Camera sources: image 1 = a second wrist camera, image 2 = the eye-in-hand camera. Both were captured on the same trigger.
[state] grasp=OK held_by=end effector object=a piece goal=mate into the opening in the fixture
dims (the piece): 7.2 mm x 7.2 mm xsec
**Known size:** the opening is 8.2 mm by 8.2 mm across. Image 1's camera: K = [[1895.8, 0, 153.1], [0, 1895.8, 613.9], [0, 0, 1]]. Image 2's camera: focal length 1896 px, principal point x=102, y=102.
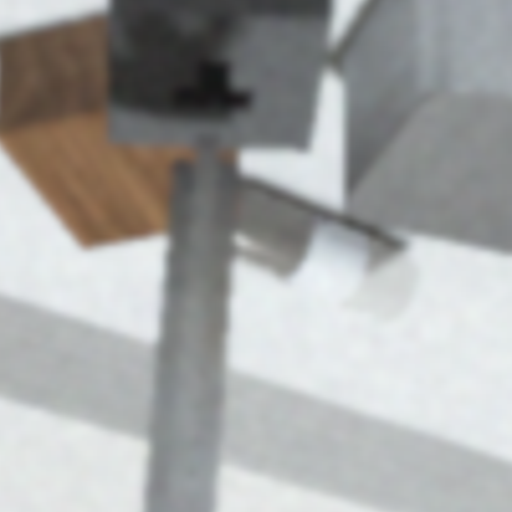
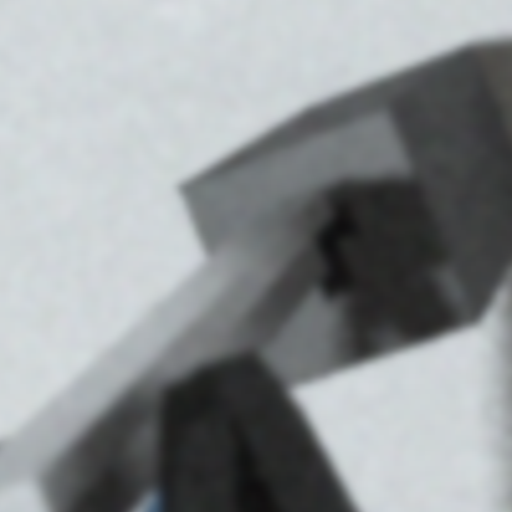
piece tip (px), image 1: x=207, y=155
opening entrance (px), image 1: x=214, y=87
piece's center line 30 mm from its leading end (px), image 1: x=187, y=410
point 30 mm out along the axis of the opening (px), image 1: x=206, y=341
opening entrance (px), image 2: x=324, y=254
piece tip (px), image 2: x=301, y=240
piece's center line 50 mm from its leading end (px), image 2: x=166, y=386
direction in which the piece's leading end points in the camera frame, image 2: [0.28, -0.13, 0.95]
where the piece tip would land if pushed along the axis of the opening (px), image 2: x=316, y=226
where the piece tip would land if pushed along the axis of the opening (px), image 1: x=209, y=103
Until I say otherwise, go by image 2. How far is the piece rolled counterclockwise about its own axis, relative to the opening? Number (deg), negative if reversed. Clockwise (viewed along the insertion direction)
1
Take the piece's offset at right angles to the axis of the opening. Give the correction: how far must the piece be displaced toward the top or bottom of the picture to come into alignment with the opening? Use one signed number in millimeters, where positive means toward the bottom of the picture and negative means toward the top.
+2.7 mm
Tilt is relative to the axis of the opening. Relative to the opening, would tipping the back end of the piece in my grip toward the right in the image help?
No
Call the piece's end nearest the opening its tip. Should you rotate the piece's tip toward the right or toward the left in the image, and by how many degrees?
Toward the right, 2°
